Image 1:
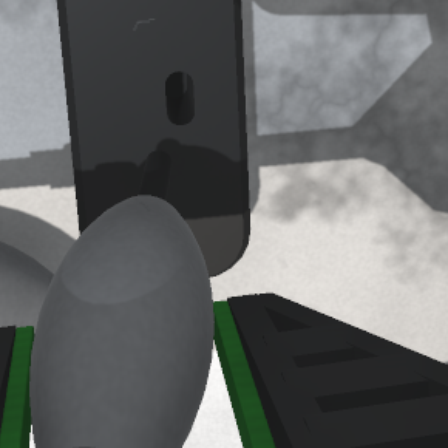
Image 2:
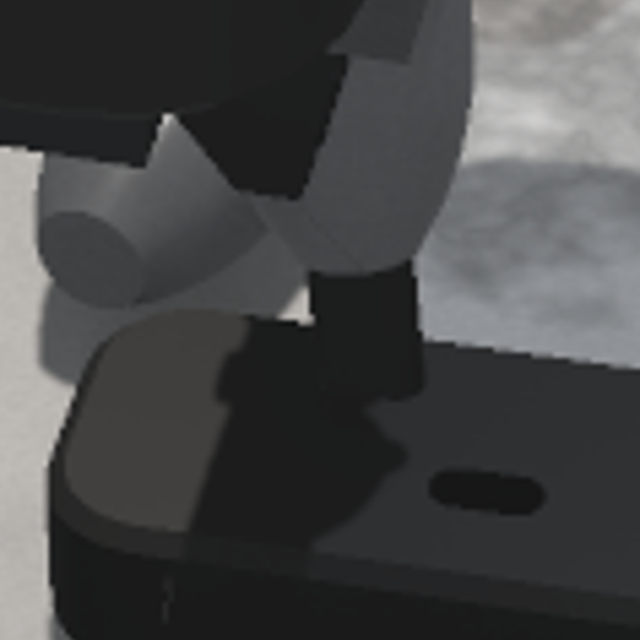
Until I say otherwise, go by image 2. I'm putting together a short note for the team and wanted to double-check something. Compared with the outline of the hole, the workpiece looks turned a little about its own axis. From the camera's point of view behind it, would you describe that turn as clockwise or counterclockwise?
Clockwise
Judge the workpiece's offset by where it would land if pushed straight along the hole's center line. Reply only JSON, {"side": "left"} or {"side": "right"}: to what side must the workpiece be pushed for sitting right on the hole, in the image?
{"side": "right"}
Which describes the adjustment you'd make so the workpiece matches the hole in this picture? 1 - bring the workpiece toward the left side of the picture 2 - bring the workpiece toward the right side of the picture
2
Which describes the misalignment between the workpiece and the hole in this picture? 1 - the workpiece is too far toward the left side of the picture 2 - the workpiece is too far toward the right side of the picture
1
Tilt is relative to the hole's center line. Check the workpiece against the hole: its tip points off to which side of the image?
Right
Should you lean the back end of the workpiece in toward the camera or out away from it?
toward
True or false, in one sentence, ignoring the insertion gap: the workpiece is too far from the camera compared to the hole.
True, it is too far from the camera.
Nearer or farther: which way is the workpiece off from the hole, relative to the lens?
Farther
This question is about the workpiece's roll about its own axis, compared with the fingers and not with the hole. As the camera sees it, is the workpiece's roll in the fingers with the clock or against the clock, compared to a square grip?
with the clock
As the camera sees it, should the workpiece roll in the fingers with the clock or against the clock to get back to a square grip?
against the clock
